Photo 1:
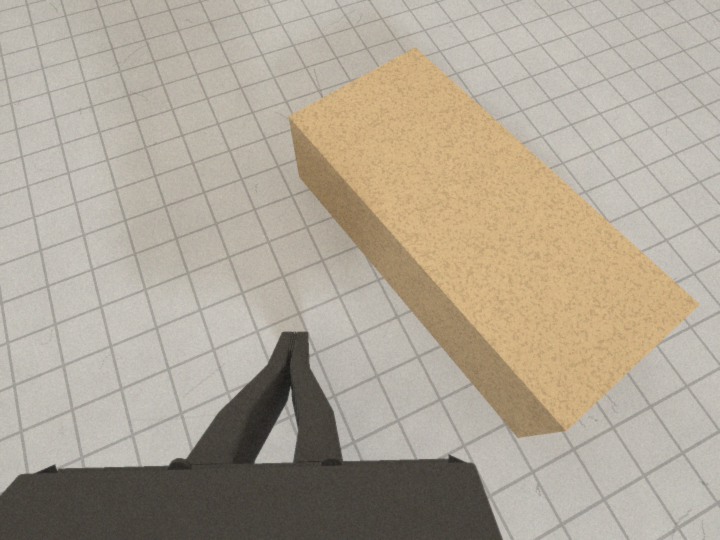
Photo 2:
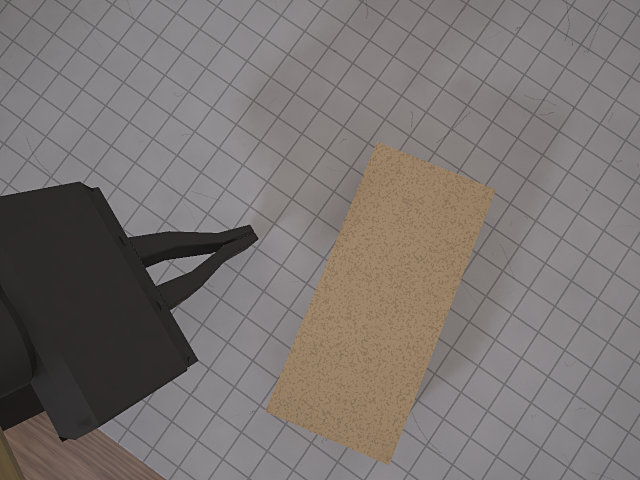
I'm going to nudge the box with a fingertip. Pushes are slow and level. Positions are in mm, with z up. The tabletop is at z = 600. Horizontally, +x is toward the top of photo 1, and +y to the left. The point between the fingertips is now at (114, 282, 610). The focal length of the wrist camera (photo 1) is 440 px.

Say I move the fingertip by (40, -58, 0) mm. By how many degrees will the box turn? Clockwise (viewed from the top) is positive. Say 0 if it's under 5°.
0

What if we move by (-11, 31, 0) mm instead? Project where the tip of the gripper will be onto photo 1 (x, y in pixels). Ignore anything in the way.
(216, 377)

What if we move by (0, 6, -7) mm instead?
(282, 353)

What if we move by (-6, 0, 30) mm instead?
(283, 344)
